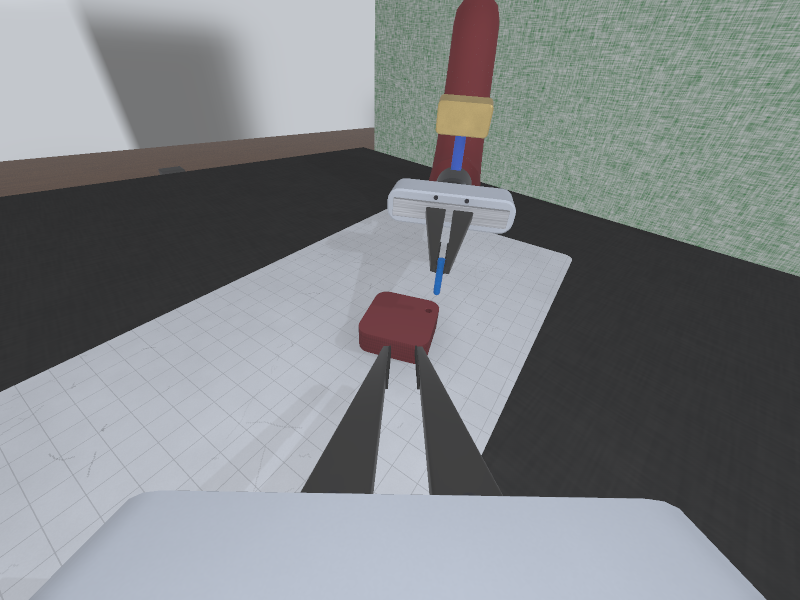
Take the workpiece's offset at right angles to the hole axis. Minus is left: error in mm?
5 mm
